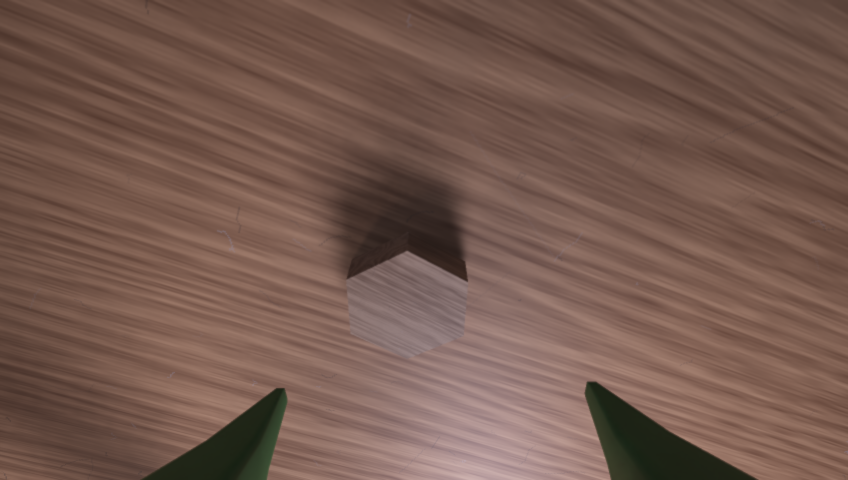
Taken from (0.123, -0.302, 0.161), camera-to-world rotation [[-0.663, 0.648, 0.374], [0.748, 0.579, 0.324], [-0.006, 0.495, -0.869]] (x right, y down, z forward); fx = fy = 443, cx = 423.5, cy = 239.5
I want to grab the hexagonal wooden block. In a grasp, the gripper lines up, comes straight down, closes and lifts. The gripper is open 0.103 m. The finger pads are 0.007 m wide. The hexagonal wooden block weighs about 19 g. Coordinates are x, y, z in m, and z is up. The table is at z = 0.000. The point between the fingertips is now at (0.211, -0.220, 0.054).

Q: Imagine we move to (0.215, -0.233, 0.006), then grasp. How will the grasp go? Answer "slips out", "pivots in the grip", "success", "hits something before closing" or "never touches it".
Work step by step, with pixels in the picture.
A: Open fingertips: (287, 296) and (524, 289)
Their height above the table: 0.006 m
Way in: clear.
The fingers overlap it by 0.010 m from their tips.
Width at the pads: 0.048 m
Once gripped, the pads press on it head-on.
Weight: about 19 g
Center of mass: (407, 297), 0.001 m horizontally from the middle of where it's gripped
The pads can hold that.
Answer: success
